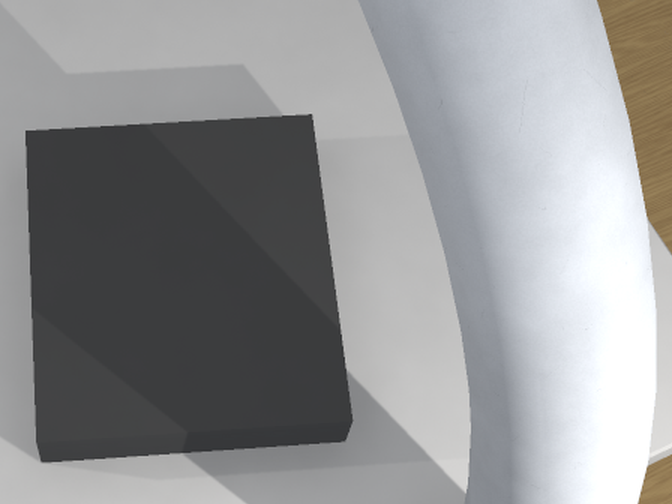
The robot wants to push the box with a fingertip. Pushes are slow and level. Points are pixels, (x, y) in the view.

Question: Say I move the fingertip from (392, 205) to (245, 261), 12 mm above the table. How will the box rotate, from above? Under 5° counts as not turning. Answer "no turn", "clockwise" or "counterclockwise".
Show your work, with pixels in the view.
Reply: In the view, it goes mostly left.
The center of mass is at (181, 282).
The push's line passes through the center of mass.
Pushing left, through the center of mass, slides it with almost no turn.
Answer: no turn
